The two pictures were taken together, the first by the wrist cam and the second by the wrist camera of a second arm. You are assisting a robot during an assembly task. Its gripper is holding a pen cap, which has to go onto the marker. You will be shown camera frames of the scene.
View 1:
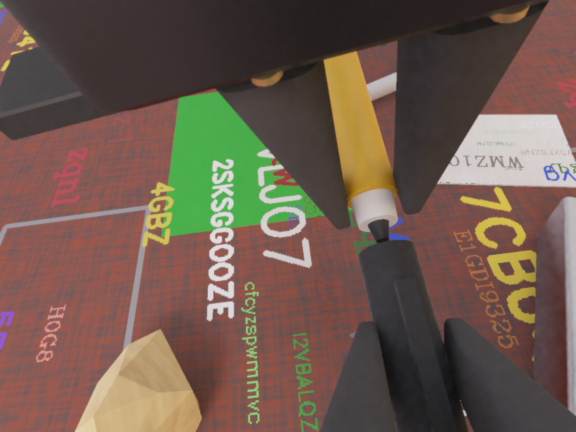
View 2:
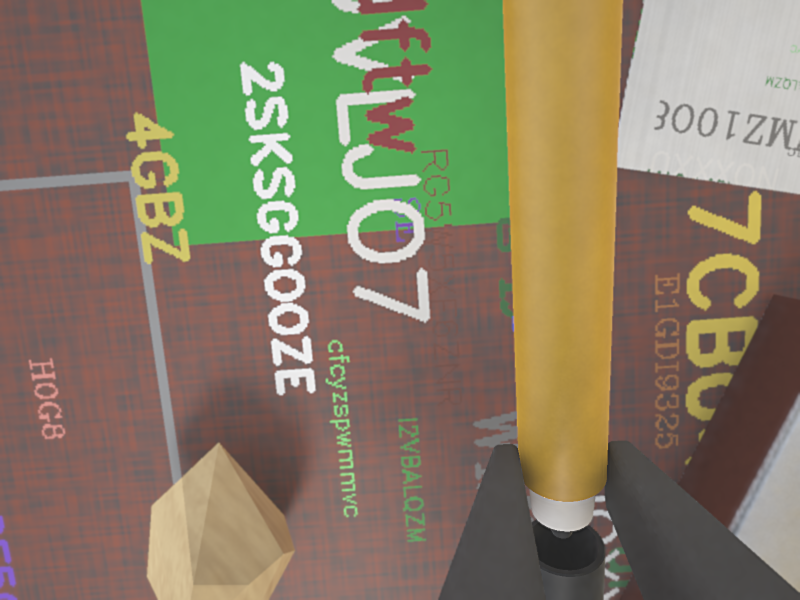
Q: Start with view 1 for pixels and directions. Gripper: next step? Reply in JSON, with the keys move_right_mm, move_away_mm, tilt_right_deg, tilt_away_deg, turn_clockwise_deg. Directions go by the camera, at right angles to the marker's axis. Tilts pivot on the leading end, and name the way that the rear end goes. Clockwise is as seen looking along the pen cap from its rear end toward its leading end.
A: {"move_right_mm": -0.2, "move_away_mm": -0.1, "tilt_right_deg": 0, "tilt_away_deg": 0, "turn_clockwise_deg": 0}
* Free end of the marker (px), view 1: (382, 240)
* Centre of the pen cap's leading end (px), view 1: (385, 250)
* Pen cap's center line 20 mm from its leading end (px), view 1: (403, 320)
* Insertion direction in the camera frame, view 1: [-0.14, -0.89, 0.43]
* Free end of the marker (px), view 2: (561, 531)
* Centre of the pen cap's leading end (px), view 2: (562, 542)
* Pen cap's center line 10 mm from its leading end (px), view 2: (562, 580)
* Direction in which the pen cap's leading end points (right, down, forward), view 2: [-0.10, -0.93, -0.34]
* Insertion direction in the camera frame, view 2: [-0.10, -0.93, -0.34]
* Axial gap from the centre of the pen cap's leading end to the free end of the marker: 3.0 mm
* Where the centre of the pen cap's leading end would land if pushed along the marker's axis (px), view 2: (562, 530)
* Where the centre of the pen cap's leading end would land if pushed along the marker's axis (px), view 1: (383, 240)
